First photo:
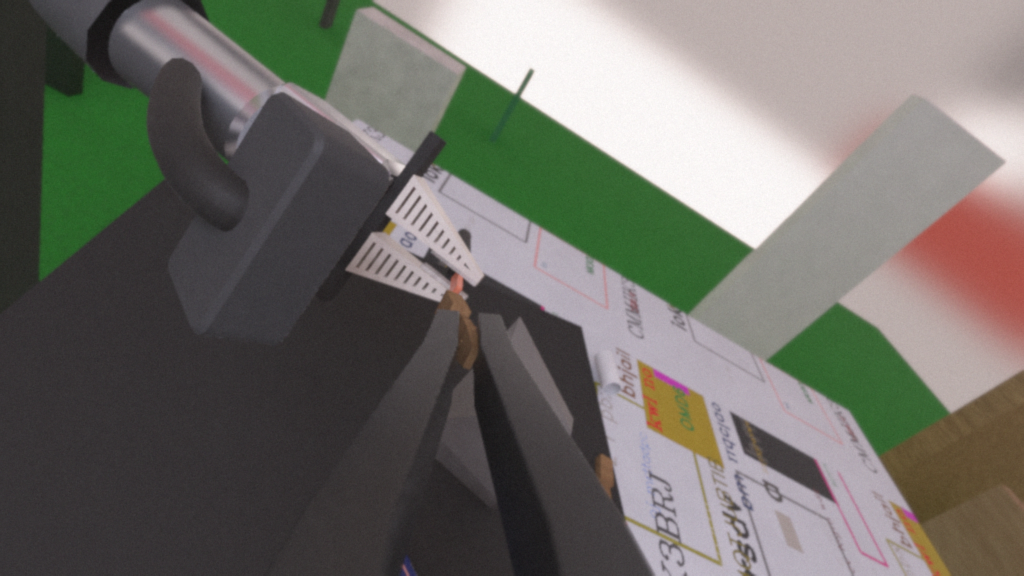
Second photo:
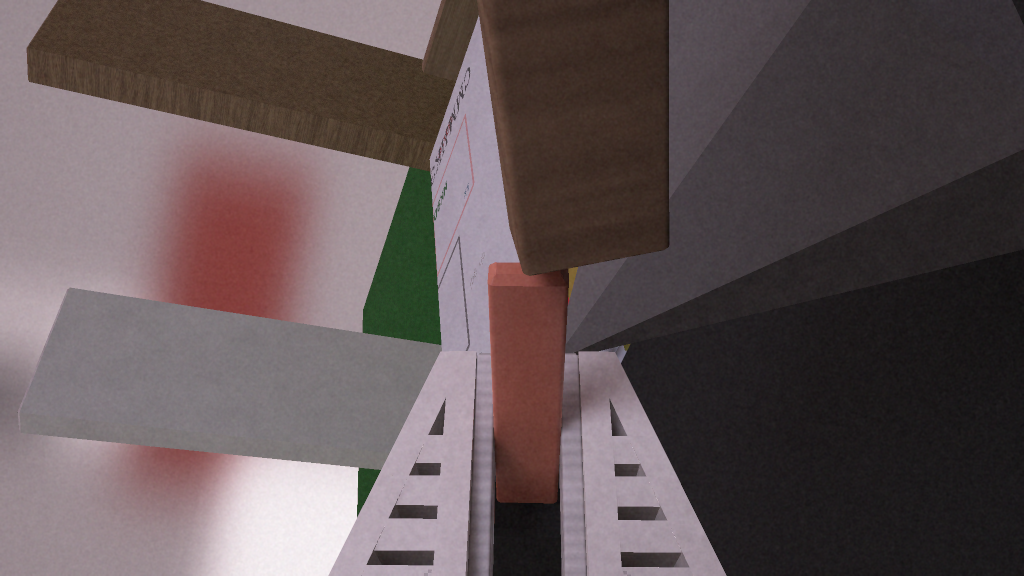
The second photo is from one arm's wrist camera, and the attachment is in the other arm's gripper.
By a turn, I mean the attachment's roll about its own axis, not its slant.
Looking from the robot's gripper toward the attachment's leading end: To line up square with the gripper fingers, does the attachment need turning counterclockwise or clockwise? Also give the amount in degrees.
20° counterclockwise
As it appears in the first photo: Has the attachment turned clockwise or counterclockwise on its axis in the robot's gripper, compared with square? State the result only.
clockwise
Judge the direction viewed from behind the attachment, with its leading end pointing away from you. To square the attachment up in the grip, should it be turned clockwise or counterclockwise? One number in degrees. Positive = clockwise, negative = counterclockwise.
-20
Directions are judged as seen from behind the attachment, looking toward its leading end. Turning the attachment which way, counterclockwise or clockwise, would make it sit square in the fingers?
counterclockwise
